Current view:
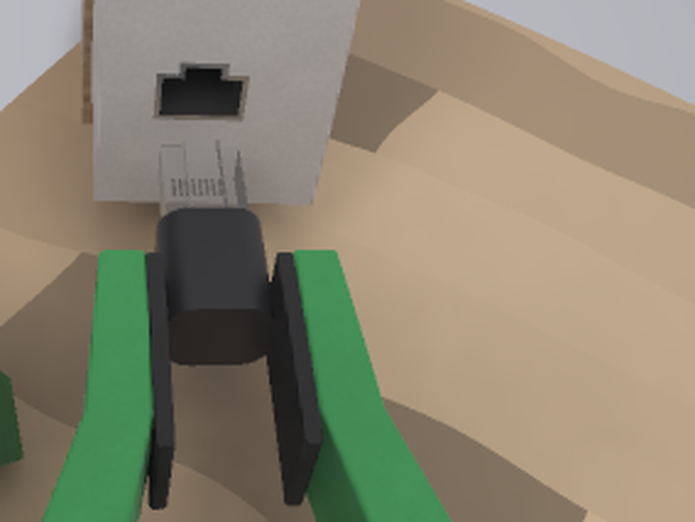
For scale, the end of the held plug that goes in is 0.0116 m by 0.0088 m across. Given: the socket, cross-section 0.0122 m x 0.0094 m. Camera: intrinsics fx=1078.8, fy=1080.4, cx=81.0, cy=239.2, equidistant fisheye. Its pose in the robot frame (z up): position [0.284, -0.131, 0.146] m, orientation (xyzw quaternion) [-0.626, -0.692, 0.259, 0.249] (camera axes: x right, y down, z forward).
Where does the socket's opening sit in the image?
[200, 97]
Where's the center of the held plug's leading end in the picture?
[197, 161]
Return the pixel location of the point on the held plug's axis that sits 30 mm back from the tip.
[216, 321]
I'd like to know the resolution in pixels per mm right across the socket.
6.6
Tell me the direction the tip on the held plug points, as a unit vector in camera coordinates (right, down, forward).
[-0.01, -0.74, 0.67]
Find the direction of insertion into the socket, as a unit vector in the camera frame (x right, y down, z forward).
[0.00, -0.74, 0.67]
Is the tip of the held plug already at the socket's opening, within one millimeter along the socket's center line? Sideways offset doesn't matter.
no
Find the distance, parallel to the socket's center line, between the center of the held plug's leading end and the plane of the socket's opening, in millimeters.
9.1 mm
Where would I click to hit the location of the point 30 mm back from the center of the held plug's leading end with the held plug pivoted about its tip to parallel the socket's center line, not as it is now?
[214, 321]
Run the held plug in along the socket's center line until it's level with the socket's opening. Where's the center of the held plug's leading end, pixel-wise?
[193, 120]
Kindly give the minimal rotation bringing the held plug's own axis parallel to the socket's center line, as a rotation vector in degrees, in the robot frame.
[0, 0, -1]
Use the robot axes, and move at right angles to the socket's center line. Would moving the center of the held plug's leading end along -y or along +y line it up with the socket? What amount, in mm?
+y, 0.8 mm
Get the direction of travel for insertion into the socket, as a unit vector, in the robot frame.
[-1.00, -0.09, 0.00]
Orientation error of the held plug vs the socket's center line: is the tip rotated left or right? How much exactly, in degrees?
left, 0.7°
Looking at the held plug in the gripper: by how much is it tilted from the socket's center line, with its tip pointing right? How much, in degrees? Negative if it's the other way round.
-0.7
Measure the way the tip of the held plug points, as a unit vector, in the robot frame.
[-0.99, -0.10, 0.00]
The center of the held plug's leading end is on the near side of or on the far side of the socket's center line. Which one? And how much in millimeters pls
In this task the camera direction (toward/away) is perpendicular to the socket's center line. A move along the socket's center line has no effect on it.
far side, 4.5 mm
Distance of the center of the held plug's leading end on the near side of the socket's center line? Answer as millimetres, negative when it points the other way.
-4.5
